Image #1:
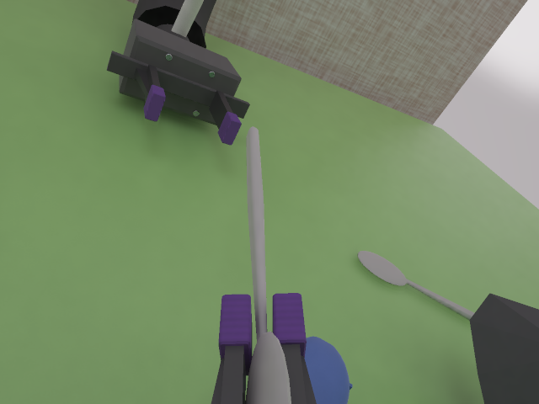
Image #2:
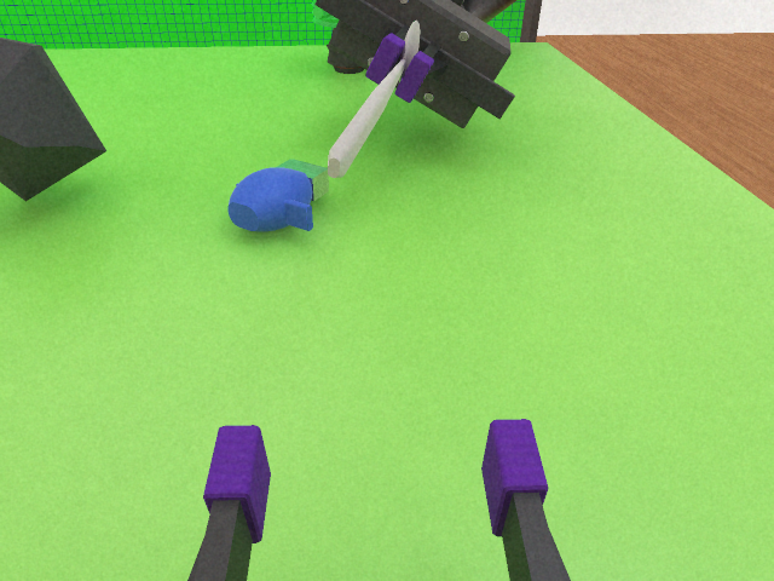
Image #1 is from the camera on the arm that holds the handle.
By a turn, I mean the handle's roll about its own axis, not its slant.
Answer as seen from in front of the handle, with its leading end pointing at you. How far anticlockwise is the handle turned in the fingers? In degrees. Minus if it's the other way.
19.0
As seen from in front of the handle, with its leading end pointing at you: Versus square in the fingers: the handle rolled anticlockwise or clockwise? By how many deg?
Anticlockwise, 19.0 degrees
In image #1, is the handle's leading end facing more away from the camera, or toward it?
Away
